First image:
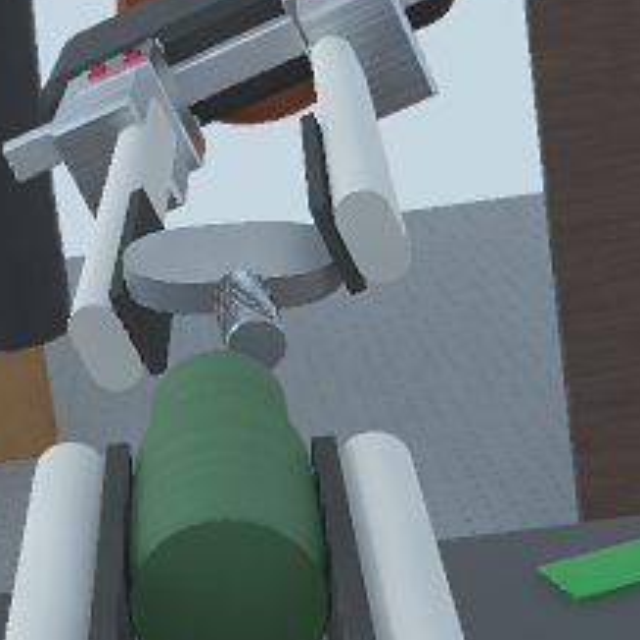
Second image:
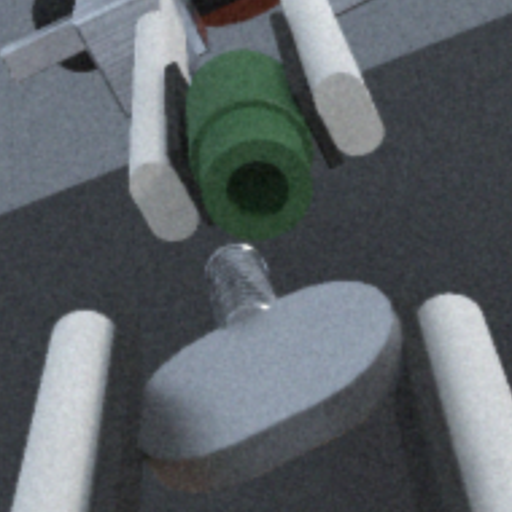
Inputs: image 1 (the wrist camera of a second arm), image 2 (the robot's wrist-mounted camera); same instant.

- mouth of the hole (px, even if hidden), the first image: [218, 411]
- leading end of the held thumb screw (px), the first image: [256, 346]
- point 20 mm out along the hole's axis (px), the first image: [214, 333]
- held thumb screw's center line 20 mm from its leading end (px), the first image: [238, 283]
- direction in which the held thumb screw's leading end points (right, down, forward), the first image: [0.02, 0.29, -0.96]
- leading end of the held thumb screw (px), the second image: [235, 270]
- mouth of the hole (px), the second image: [257, 190]
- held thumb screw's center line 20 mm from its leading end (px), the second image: [258, 351]
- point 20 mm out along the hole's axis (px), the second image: [269, 257]
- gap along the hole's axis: 17.7 mm
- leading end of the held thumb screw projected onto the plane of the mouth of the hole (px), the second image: [227, 210]
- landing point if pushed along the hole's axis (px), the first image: [264, 417]
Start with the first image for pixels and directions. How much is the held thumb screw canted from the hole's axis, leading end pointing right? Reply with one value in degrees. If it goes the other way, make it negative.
4
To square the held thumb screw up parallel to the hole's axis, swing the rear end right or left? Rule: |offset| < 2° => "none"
right
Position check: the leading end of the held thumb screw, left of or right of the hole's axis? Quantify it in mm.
5.0 mm right
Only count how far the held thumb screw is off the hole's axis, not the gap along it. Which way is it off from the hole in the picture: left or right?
Right
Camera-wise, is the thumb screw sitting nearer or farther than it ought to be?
farther
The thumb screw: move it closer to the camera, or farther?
Closer
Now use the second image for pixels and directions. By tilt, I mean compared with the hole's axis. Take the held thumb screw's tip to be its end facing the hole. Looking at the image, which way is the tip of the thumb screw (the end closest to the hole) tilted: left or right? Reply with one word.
left
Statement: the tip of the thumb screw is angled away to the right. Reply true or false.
false
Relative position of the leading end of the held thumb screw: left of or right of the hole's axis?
left
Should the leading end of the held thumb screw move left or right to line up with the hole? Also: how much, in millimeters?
4.5 mm right
